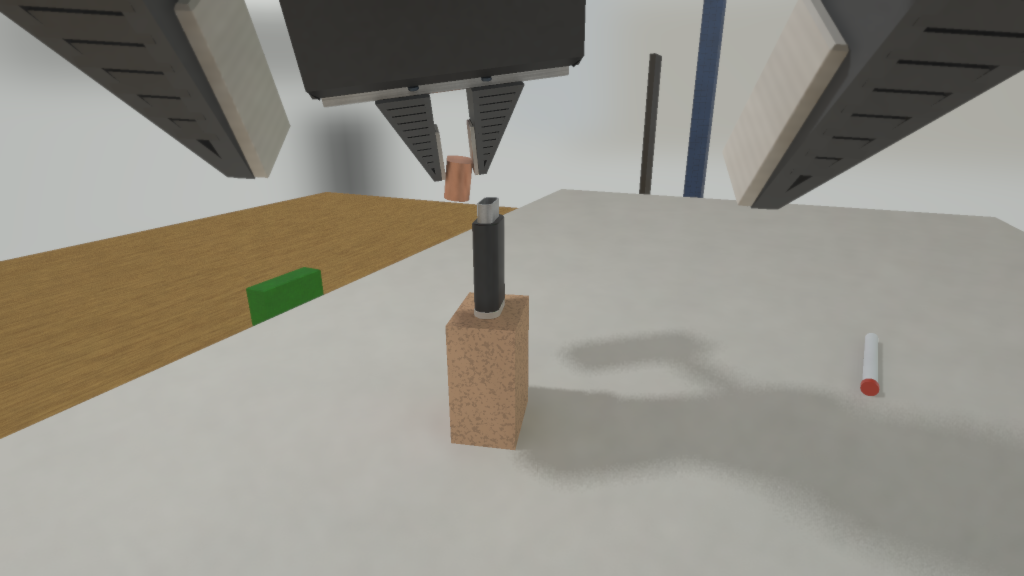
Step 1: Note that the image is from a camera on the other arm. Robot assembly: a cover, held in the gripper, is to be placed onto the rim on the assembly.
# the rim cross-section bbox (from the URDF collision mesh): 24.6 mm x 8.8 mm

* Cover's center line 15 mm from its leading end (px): (458, 168)
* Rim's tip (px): (488, 200)
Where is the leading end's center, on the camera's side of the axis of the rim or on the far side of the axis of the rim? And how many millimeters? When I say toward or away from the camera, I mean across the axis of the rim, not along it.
Can't tell exactly from this view: somewhere between 13 mm to the camera's side and 0 mm. A closer look or another angle would help.
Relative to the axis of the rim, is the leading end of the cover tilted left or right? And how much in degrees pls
Left, 7 degrees
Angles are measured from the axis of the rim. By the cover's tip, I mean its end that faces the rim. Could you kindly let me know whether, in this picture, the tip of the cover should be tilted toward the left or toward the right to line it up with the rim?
The tip should be tilted toward the right.
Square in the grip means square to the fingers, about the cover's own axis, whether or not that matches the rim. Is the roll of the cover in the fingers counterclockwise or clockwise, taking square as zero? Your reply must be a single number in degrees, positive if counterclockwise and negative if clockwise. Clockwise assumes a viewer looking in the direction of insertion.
-5
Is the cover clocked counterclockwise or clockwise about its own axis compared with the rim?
Counterclockwise
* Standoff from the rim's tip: 4 mm
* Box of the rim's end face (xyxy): [476, 196, 498, 204]
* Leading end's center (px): (456, 196)
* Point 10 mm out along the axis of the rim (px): (487, 182)
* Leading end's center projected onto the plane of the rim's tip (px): (456, 202)
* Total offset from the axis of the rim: 18 mm
